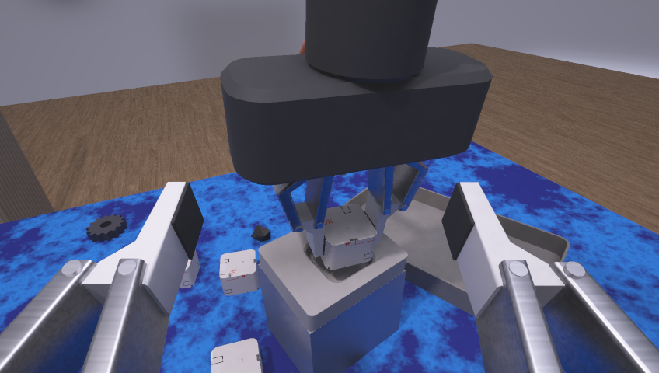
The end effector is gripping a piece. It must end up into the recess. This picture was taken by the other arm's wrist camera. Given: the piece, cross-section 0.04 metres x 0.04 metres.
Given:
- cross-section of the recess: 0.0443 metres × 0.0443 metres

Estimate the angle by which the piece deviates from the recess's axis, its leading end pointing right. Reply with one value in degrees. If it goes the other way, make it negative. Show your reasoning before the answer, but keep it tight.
Leading end at [341, 247]
20 mm back along its center line: [343, 229]
If it were straight, that would be at [343, 230]
The difference has a component of 0.3 px right
At about 1.27 px/mm, that's 0.3 / 1.27 = 0.2 mm
Its back end leans asin(0.2 / 20) = 1° that way, so its leading end points left
So: -1
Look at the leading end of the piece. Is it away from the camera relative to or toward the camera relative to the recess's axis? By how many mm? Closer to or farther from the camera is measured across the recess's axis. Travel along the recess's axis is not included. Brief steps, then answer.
Leading end at [341, 247], recess at [339, 253]
Gap along the axis ≈ 6.1 mm
Pushed straight in, it lands at [341, 252]
Its miss has a component of 0.9 px away from the camera
Scale that way ≈ 0.91 px/mm
Offset = 0.9 / 0.91 = 1.0 mm
So: away, 1.0 mm
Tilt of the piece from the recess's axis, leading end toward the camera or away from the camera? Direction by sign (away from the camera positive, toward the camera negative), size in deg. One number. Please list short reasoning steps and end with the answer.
Leading end at [341, 247]
20 mm back along its center line: [343, 229]
If it were straight, that would be at [343, 230]
The difference has a component of 0.1 px away from the camera
At about 0.89 px/mm, that's 0.1 / 0.89 = 0.1 mm
Its back end leans asin(0.1 / 20) = 0° that way
So: 0
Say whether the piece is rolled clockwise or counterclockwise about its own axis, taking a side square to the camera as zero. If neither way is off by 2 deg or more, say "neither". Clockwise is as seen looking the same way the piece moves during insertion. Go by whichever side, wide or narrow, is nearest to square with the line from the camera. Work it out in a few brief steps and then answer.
Across its leading end, its midline runs from [318, 252] to [364, 242]
Square to the camera, that would run from [317, 244] to [366, 250]
So it's rolled about 27° counterclockwise
So: counterclockwise
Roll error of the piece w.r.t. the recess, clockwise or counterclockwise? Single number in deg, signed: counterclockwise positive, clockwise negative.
-17
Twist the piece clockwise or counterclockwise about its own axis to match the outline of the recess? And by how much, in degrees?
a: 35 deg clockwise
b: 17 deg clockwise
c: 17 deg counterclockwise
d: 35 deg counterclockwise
c
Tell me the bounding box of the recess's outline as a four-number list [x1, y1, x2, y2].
[302, 227, 377, 284]
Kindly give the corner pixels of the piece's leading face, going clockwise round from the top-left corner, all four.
[311, 235], [354, 226], [374, 260], [327, 271]
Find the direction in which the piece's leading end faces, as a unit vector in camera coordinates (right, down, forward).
[-0.05, 0.80, 0.60]
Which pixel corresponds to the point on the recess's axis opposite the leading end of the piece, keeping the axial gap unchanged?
[339, 248]
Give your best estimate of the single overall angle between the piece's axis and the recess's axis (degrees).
1 deg
